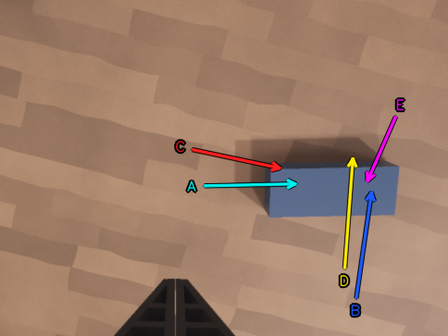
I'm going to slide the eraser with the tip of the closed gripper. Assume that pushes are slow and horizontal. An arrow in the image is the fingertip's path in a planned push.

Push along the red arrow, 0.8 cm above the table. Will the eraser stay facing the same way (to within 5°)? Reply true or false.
true
